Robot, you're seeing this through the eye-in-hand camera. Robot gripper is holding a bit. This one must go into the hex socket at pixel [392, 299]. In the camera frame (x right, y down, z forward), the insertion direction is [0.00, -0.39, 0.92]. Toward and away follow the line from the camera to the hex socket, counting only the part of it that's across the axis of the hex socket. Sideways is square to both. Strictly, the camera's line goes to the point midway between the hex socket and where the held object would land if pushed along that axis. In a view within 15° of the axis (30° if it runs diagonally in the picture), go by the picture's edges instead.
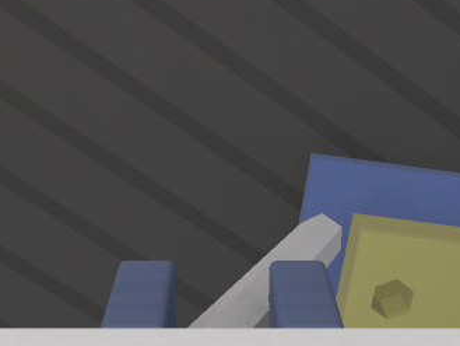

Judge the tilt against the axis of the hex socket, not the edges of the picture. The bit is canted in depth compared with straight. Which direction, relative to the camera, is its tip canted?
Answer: Away from the camera
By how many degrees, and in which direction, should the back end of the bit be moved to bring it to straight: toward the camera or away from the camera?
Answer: 12.0°, away from the camera
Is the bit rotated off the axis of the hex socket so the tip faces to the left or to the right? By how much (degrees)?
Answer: right, 15.6°
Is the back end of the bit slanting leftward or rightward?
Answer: It slants leftward.
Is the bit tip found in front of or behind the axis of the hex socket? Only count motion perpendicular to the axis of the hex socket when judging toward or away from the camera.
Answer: in front
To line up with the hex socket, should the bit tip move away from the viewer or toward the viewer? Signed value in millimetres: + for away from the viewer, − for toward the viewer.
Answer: 25.5
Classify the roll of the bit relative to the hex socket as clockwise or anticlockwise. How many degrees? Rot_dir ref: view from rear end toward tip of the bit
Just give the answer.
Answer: anticlockwise, 7.7°
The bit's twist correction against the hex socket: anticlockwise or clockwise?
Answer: The twist correction is clockwise.
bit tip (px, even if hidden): (321, 235)
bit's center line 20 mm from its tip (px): (293, 266)
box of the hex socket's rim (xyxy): [371, 279, 413, 319]
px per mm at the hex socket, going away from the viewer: 4.4
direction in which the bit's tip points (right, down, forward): [0.33, -0.30, 0.90]
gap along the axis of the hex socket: 18.3 mm
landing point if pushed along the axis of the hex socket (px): (311, 205)
